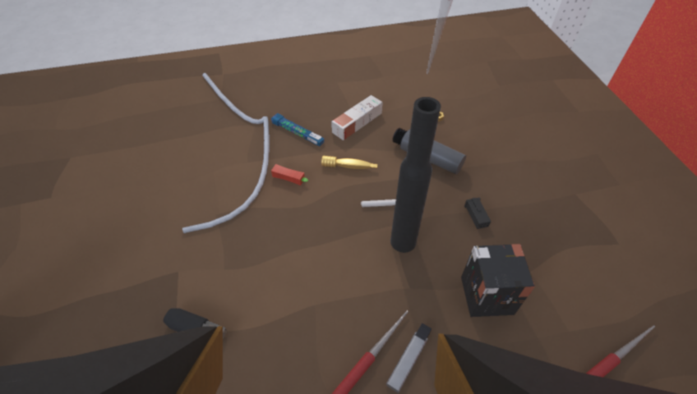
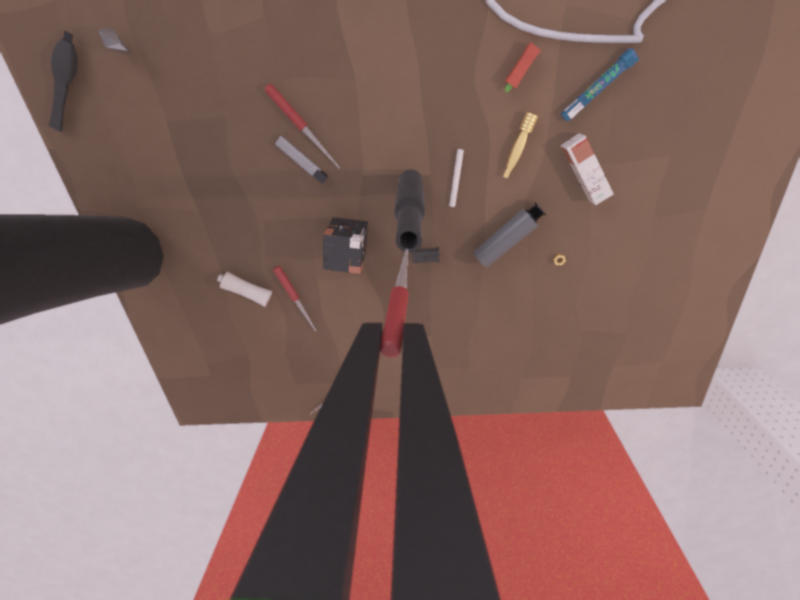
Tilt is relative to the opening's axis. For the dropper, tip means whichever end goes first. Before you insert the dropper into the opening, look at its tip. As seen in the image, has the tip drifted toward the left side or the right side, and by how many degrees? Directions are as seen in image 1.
The left side, 5 degrees

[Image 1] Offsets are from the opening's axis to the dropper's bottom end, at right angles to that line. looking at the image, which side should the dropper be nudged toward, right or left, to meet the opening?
right

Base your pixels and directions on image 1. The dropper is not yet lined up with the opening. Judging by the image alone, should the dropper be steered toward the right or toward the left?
Toward the right

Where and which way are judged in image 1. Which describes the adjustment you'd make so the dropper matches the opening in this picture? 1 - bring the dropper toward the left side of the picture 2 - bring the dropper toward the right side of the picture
2

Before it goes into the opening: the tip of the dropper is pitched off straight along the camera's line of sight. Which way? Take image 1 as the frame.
Away from the lens

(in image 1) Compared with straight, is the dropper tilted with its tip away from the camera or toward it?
It's tilted with its tip away from the camera.

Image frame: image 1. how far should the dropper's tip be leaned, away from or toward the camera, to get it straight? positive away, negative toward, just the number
-2°

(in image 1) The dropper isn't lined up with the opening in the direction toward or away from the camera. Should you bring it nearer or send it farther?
Farther

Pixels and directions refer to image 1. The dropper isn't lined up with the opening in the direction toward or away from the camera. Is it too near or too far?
Too near

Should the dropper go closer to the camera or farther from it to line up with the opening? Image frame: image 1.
Farther
